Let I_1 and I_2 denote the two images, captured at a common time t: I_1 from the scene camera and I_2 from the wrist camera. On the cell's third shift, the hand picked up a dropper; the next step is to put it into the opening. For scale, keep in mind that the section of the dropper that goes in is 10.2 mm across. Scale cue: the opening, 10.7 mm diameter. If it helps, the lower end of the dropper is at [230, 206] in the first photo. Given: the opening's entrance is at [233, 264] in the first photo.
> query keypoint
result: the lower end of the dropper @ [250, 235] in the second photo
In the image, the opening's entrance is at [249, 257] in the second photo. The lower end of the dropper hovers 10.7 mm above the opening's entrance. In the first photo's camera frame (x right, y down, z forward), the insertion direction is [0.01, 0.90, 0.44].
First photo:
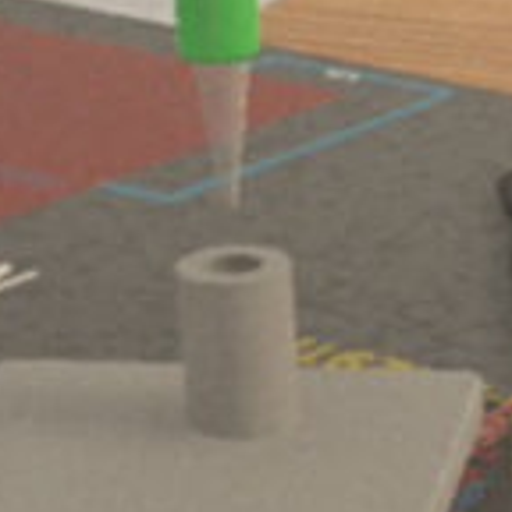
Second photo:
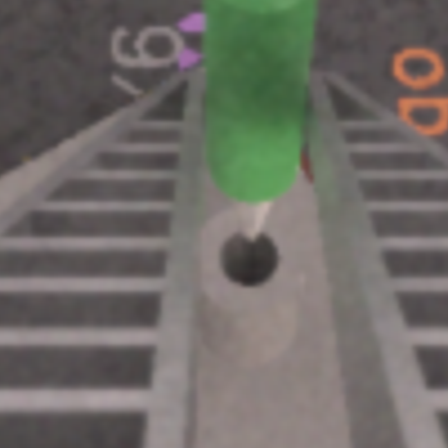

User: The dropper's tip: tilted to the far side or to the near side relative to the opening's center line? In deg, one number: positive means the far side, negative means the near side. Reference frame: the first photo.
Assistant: 0
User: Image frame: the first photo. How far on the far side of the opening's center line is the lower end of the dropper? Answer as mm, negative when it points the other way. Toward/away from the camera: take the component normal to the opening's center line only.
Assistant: -0.1
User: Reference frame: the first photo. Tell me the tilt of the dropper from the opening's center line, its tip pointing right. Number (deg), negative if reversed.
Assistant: 0
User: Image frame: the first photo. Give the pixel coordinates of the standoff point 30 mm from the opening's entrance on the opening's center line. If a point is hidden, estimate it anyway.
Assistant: [222, 99]
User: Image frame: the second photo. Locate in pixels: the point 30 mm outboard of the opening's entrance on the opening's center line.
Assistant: [252, 185]
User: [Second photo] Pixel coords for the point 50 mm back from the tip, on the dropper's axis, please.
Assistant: [256, 91]
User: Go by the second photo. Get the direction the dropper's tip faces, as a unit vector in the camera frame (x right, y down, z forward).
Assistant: [0.00, 0.57, 0.82]
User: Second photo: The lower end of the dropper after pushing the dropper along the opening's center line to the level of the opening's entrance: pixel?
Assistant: [249, 258]
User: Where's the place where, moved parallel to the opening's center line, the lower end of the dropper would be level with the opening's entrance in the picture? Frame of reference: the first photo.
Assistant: [234, 264]
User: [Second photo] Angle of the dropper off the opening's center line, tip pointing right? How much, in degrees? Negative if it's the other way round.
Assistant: 0
